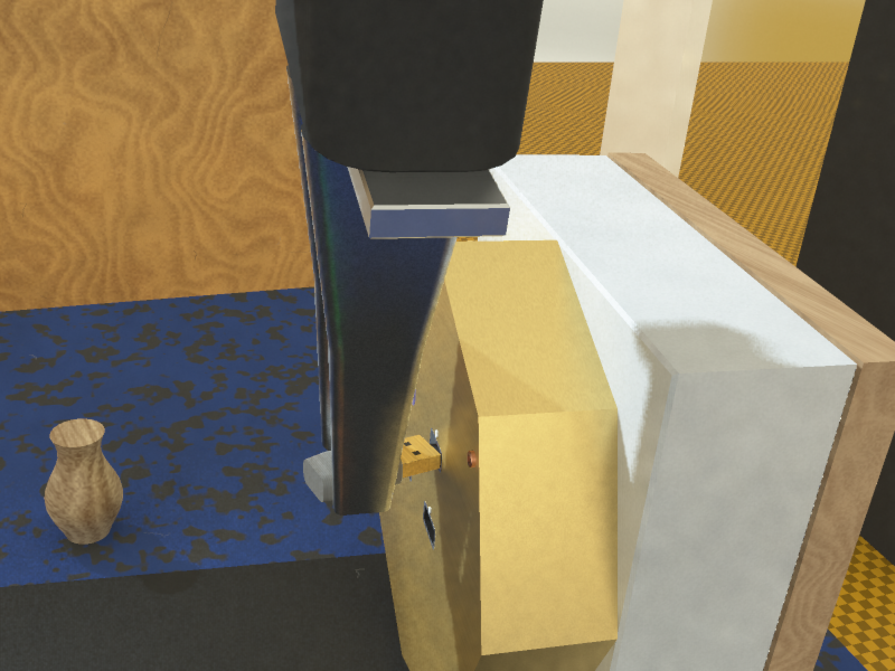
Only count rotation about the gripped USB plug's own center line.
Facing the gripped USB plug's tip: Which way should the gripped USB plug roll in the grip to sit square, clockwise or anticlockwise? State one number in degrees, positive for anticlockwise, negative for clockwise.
+13.1
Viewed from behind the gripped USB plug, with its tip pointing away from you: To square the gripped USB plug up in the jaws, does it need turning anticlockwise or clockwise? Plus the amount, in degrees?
13.1° clockwise
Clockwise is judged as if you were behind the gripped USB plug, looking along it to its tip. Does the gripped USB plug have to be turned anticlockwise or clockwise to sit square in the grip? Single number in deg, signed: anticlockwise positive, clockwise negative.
-13.1
